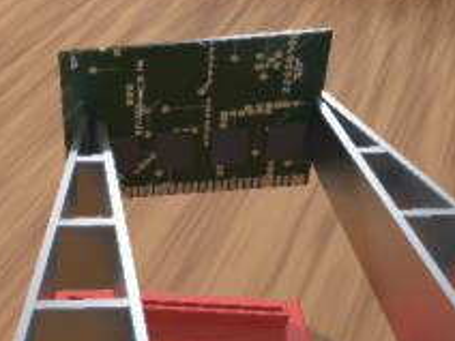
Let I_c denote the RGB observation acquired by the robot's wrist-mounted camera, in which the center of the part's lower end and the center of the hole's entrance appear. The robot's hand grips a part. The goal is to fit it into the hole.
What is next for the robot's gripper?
Swing the part's back end 3° right, pivoting on its bottom. Twist it 6° clockwise, as seen from its back end. Shift the part 1.3 mm towards the camera. Then push it straight in.
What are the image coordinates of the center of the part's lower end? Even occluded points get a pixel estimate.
(186, 192)
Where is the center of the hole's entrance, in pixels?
(173, 304)
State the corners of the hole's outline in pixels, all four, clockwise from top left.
(70, 296), (280, 307), (281, 312), (70, 301)
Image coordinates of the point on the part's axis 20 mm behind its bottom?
(189, 132)
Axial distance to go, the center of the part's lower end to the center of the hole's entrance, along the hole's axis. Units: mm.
43.5 mm
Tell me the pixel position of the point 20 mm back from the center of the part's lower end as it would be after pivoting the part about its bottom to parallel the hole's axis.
(194, 132)
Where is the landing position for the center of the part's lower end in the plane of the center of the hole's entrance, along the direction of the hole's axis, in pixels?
(173, 300)
